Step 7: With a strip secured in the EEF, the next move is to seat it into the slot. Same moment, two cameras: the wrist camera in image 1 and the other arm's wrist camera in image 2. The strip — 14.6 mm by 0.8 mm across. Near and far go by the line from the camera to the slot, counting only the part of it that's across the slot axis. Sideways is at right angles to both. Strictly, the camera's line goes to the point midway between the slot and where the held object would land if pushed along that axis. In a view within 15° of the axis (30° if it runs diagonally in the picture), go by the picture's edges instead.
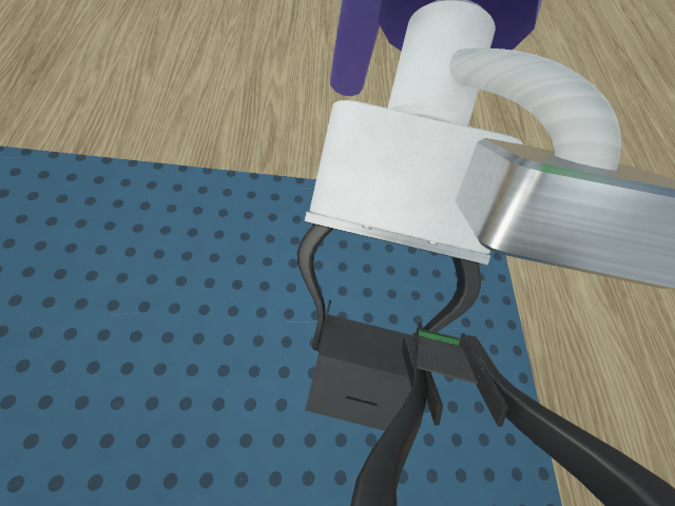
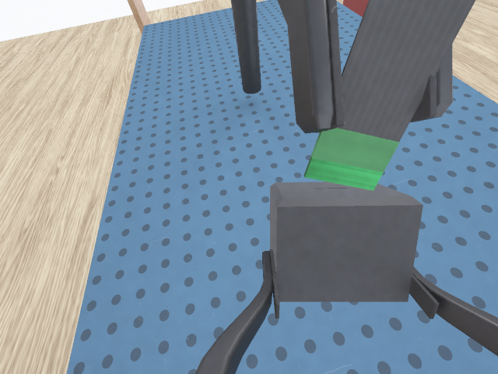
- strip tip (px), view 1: (438,333)
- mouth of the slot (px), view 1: (361,401)
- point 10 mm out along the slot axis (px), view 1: (361,418)
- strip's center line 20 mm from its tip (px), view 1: (441,349)
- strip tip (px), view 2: (339,183)
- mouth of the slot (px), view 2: (333,188)
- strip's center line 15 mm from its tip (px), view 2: (375,103)
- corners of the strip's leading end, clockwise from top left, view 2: (303,175), (371,188), (373,190), (304,177)
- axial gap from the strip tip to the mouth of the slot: 13.1 mm
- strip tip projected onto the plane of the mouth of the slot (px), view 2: (334,244)
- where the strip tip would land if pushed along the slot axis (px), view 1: (431,317)
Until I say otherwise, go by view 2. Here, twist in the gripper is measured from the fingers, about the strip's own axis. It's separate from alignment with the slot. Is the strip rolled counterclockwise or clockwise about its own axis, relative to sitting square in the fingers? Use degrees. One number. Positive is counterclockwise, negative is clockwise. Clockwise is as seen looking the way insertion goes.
-9
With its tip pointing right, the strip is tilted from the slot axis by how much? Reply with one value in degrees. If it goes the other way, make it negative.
-18
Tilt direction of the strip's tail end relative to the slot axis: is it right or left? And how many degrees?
18 deg right
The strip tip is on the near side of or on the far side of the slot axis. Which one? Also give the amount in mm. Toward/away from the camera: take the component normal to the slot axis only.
54.3 mm to the near side
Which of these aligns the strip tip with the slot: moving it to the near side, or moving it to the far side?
far side
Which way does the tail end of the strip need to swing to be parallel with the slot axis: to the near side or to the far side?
far side
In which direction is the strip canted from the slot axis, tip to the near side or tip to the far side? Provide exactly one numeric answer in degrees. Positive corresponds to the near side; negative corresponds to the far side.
-8
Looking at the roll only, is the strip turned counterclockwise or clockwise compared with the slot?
counterclockwise
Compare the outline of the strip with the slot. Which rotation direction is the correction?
Clockwise
